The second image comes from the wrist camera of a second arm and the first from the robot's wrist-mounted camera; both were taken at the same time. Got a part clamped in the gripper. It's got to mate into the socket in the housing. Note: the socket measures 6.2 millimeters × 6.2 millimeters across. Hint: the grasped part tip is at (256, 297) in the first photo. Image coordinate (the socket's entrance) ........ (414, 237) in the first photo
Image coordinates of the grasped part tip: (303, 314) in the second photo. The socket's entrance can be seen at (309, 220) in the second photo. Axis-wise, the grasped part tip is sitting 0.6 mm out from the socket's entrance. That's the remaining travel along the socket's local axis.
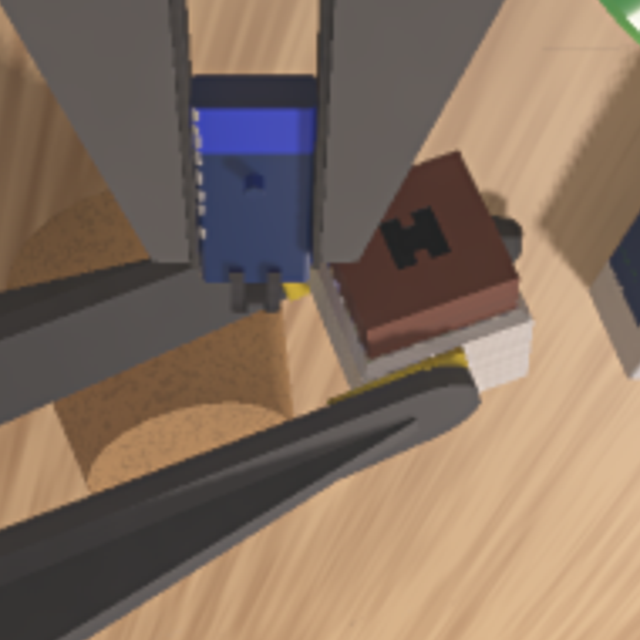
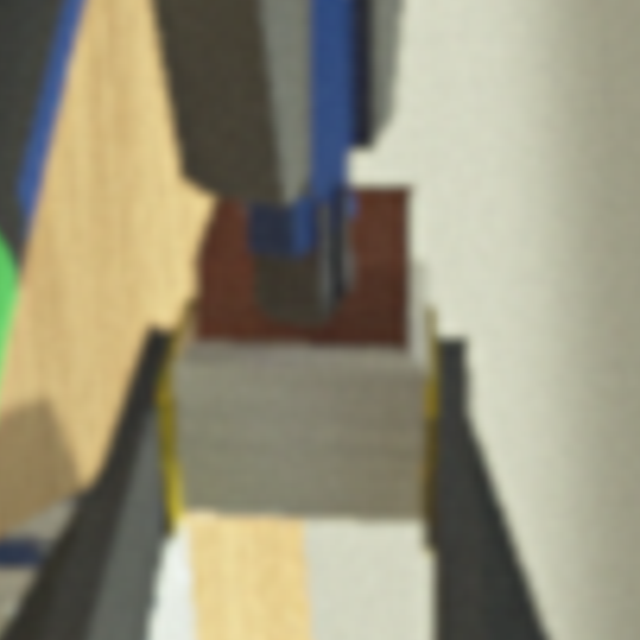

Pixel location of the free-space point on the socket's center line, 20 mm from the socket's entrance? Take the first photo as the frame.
(412, 140)
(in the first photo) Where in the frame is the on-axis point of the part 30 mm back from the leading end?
(254, 134)
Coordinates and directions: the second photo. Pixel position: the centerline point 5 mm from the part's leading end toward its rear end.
(302, 251)
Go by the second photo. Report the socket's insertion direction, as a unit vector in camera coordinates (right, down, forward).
[-0.03, 0.94, 0.33]
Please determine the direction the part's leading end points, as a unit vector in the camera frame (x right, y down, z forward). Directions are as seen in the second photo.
[0.00, 0.97, 0.23]
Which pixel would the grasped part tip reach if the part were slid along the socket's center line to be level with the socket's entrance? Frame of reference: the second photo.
(303, 321)
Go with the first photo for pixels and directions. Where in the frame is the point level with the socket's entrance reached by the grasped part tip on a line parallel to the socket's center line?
(256, 300)
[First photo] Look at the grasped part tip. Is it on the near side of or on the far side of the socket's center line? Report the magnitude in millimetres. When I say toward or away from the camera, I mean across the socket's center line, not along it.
near side, 6 mm
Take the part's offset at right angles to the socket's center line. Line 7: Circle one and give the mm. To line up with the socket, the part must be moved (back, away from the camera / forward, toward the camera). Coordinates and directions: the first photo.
Back, away from the camera, 6 mm
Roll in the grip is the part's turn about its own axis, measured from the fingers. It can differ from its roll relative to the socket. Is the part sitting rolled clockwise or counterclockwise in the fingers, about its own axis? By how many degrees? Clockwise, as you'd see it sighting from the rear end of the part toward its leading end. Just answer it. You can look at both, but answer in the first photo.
0°
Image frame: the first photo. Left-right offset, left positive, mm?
18 mm
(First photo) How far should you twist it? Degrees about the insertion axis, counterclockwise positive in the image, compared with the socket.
+19
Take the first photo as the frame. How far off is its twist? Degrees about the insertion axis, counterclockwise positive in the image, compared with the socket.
-19
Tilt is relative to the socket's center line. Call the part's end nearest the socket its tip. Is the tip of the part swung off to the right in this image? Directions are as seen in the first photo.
No.
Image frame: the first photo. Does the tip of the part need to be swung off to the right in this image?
Yes.
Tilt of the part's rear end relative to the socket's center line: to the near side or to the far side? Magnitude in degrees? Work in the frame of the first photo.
far side, 3°
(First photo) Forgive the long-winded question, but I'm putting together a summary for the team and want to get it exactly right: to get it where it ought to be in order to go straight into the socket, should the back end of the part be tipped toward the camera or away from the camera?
Toward
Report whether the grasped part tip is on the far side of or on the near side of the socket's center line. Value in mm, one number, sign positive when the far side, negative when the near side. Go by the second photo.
-19
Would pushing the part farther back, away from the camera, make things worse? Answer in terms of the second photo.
No
